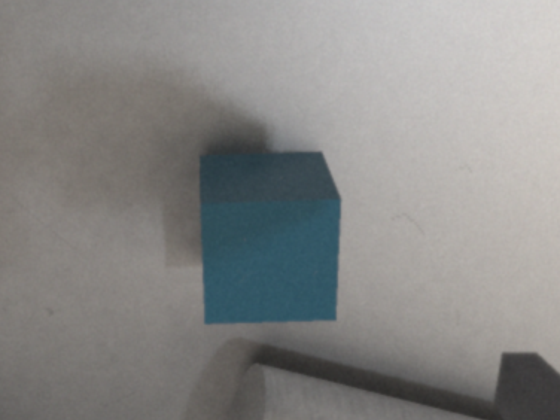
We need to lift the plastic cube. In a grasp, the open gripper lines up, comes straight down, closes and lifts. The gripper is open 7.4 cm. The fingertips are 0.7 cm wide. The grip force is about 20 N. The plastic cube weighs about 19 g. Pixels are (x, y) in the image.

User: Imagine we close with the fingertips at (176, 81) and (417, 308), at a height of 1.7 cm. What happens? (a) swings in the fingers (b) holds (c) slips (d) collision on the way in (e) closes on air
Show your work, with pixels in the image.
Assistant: Way in: clear.
The fingers overlap it by 1.0 cm from their tips.
They meet a corner or a slope.
That's too steep for friction to hold.
Answer: c
